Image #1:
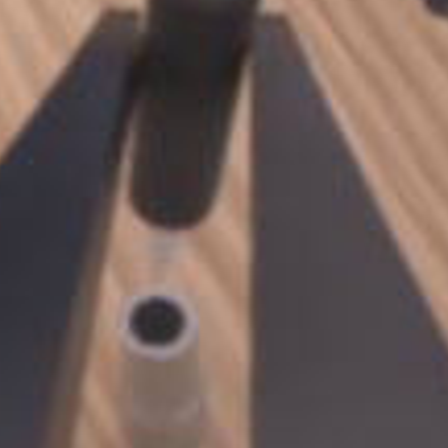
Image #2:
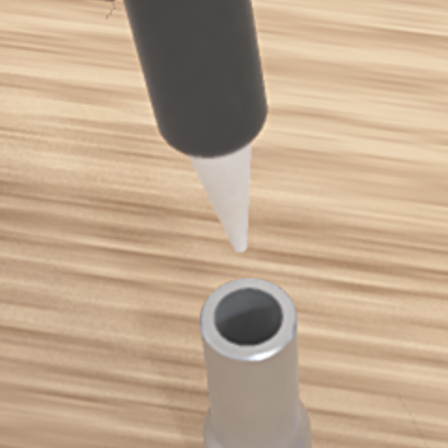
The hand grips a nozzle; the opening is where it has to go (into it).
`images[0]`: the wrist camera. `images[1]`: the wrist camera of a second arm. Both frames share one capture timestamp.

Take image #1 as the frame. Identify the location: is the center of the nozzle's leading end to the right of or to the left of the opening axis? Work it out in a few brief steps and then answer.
Bottom at (157, 278), opening at (157, 321)
Gap along the axis ≈ 19.1 mm
Pushed straight in, it lands at (160, 321)
Its miss has a component of 3.5 px to the right
Scale that way ≈ 5.49 px/mm
Offset = 3.5 / 5.49 = 0.6 mm
=> right

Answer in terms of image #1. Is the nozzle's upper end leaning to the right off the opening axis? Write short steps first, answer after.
Bottom at (157, 278)
50 mm back along its center line: (182, 127)
If it were straight, that would be at (146, 124)
The difference has a component of 35.5 px to the right
At about 7.29 px/mm, that's 35.5 / 7.29 = 4.9 mm
Its upper end leans asin(4.9 / 50) = 6° that way, so its bottom points to the left
=> yes

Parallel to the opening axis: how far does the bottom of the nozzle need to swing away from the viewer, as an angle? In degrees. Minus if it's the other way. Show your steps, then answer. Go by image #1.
If it were straight, the nozzle would be seen about 25° from end-on
It's seen about 25° from end-on
Its upper end leans 25 - 25 = 0°
=> 0

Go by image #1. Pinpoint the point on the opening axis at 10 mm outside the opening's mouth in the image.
(155, 299)

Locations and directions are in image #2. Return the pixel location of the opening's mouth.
(248, 316)

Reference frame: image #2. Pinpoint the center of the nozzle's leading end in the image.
(240, 246)

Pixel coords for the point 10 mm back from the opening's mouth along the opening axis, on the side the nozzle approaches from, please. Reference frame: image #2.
(245, 279)

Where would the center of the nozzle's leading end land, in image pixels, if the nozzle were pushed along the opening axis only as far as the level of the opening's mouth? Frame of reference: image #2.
(245, 319)

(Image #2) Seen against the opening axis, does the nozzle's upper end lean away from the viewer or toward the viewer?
toward

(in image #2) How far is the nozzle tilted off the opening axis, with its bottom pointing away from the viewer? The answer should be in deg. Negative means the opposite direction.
4
